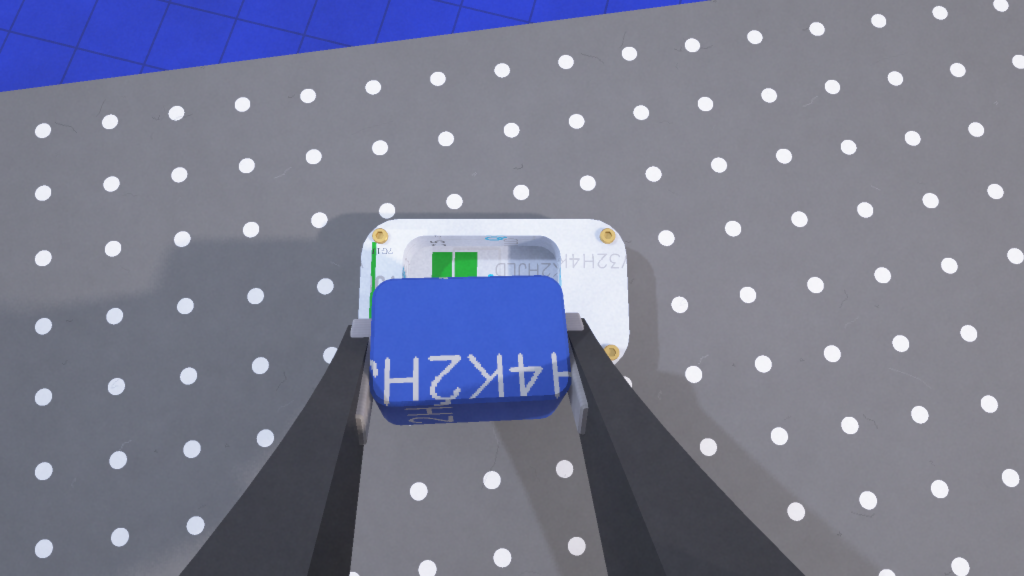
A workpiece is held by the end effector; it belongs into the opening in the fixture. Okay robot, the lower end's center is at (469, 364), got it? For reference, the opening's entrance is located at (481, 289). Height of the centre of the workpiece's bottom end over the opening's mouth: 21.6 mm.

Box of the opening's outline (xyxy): [399, 235, 562, 345]
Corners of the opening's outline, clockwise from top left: (403, 235), (560, 235), (562, 345), (399, 345)
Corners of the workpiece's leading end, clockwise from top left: (386, 315), (546, 310), (555, 415), (384, 423)
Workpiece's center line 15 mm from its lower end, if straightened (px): (464, 359)
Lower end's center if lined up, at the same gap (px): (477, 274)
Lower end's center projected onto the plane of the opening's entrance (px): (474, 369)
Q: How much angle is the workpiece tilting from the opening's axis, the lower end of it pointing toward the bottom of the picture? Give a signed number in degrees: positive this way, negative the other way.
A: 13
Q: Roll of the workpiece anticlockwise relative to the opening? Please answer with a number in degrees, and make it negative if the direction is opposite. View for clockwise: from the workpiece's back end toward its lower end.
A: 3
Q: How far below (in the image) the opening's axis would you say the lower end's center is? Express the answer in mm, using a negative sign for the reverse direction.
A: 23.0
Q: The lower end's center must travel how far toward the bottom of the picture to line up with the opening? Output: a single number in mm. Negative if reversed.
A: -23.0
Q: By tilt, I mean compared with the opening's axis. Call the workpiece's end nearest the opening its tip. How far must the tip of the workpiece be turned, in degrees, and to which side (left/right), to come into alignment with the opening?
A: 4 degrees, right
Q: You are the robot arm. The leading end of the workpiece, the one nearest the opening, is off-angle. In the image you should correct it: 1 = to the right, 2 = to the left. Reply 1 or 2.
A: 1
